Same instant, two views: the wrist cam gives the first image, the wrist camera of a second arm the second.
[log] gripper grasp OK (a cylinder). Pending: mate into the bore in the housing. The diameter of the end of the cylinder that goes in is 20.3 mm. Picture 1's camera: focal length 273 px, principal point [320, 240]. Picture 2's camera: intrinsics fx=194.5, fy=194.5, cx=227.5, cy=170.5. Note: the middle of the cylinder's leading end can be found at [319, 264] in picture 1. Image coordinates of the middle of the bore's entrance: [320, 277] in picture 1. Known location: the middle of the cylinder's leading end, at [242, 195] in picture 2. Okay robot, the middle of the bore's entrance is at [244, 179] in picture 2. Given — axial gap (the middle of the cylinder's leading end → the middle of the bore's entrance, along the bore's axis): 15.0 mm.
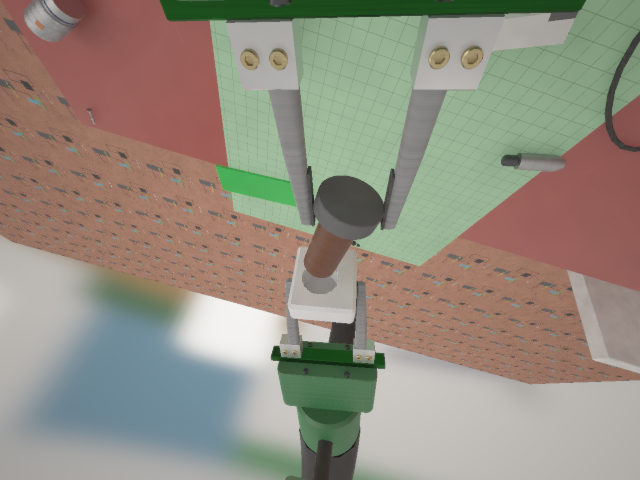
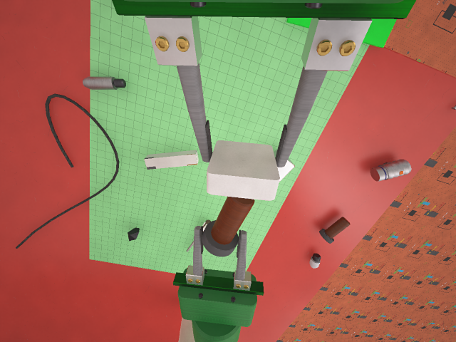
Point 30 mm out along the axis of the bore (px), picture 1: [319, 250]
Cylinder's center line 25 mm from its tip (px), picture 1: [331, 240]
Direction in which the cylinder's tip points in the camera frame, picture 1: [-0.26, 0.57, 0.78]
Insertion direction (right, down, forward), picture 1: [0.02, 0.61, 0.79]
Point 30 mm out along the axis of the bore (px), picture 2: [240, 210]
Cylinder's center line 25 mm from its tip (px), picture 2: [231, 217]
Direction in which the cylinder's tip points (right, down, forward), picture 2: [0.34, -0.78, -0.53]
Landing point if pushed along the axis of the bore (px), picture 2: [245, 179]
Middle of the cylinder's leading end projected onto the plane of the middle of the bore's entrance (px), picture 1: [320, 276]
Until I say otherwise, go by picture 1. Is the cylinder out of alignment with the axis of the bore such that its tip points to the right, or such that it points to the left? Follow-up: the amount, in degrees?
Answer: Left, 16°
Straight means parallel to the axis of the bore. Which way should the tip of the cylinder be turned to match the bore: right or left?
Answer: Right
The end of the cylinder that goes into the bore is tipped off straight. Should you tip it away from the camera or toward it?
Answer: toward
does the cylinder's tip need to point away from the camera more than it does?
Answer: no
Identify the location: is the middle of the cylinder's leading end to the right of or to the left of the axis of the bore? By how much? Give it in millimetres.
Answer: Left, 0.3 mm
